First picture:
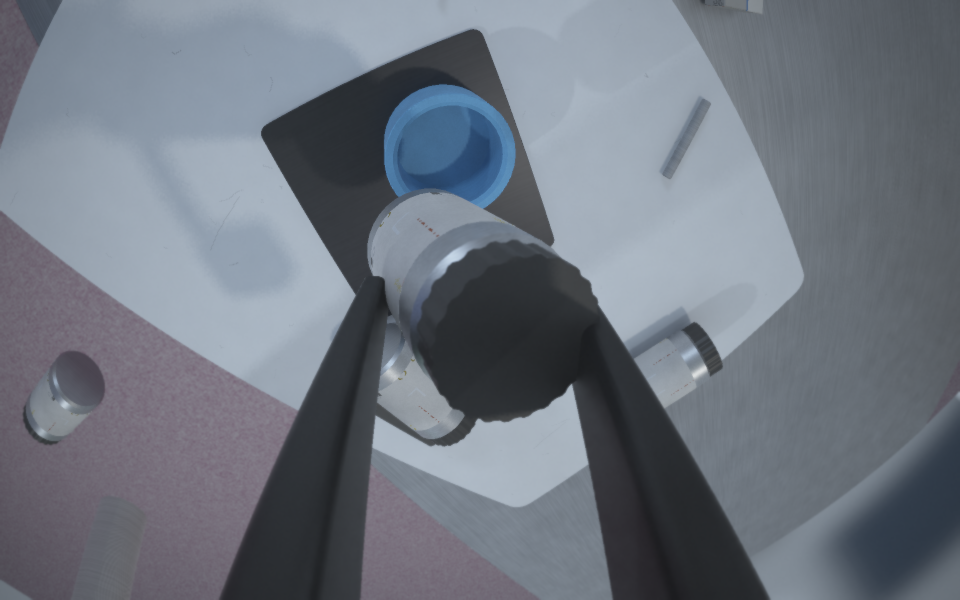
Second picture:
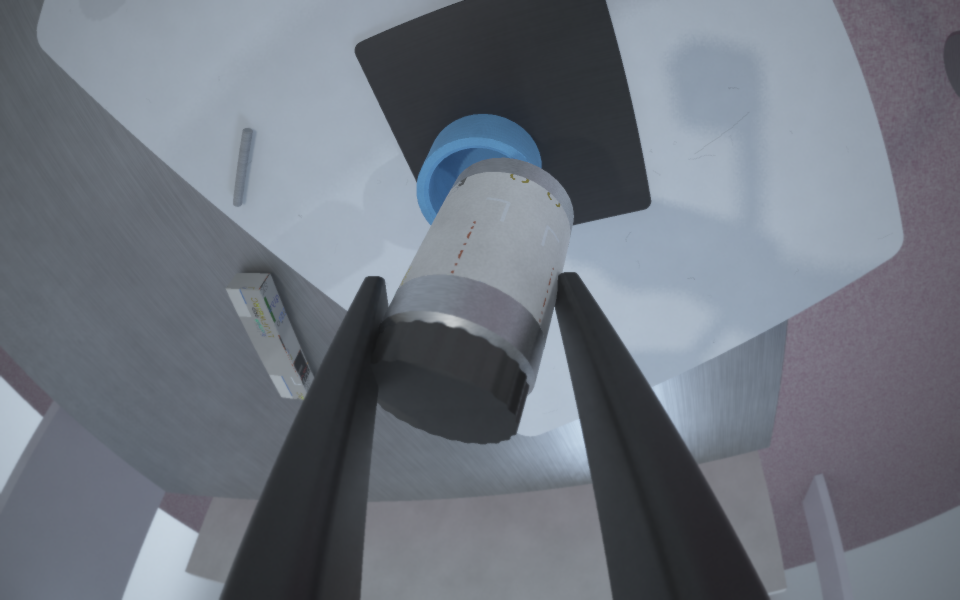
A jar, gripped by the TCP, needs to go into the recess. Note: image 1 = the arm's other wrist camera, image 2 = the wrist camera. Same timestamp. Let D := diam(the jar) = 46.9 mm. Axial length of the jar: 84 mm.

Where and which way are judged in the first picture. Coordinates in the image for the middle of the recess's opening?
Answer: (451, 158)
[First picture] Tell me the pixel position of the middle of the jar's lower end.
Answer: (425, 246)
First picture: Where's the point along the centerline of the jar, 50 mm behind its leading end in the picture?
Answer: (470, 292)
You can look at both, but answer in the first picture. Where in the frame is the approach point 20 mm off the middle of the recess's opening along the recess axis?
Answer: (457, 171)
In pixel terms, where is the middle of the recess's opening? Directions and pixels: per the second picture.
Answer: (478, 196)
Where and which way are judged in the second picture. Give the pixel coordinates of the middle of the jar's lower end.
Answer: (512, 207)
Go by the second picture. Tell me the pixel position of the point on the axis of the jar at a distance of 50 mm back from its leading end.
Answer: (474, 309)
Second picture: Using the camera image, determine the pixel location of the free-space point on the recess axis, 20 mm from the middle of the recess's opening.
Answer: (474, 218)
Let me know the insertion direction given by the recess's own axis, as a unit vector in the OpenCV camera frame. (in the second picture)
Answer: [0.10, -0.66, 0.74]
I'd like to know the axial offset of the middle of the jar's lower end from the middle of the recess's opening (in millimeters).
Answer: 45.6 mm
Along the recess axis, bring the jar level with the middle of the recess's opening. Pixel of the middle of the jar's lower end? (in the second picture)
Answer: (516, 158)
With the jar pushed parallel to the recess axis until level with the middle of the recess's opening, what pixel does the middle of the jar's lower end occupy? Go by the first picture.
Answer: (416, 204)
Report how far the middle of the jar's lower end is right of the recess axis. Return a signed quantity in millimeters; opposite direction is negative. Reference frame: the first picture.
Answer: -22.2
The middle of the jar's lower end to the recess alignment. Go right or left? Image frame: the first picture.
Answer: Right
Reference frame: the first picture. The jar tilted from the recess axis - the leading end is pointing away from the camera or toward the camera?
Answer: Away
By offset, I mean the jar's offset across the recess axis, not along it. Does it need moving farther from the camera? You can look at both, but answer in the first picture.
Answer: No.
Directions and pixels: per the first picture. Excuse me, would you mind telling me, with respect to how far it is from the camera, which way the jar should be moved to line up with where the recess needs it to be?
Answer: Nearer the camera
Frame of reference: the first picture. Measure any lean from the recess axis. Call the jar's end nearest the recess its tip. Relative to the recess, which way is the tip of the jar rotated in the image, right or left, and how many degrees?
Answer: Left, 12.7 degrees
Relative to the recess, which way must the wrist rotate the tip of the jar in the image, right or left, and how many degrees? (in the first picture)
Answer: Right, 12.7 degrees
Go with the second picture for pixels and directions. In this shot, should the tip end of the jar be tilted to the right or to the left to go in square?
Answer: It should be tilted to the left.
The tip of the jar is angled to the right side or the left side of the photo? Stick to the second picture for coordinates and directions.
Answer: It is angled to the right side.
